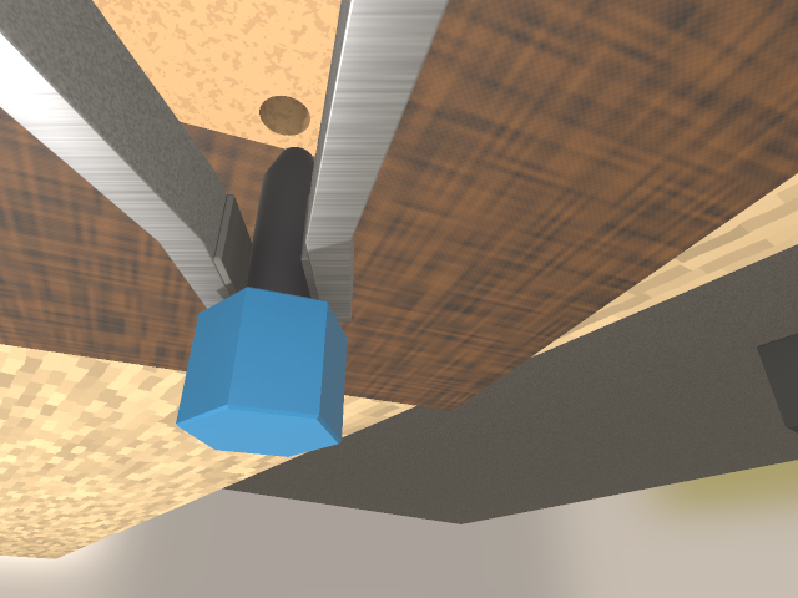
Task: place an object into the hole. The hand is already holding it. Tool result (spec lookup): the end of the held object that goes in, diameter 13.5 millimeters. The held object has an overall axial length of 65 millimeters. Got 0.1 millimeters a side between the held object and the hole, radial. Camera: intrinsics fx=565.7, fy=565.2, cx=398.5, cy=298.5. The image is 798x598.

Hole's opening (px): [285, 116]
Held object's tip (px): [296, 158]
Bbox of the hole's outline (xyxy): [259, 95, 310, 135]
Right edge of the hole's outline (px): [310, 121]
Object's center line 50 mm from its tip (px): [272, 356]

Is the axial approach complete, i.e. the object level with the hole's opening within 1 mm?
No
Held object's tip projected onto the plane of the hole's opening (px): [306, 80]

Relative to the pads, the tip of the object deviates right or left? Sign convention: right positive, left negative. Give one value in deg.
0

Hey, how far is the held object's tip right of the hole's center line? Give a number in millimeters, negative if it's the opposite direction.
4.3

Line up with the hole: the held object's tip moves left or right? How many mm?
Left, 4.3 mm

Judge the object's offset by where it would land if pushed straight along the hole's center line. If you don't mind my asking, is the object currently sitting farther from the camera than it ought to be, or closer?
closer

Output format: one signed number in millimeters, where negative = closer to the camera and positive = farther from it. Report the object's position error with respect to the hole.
-13.1
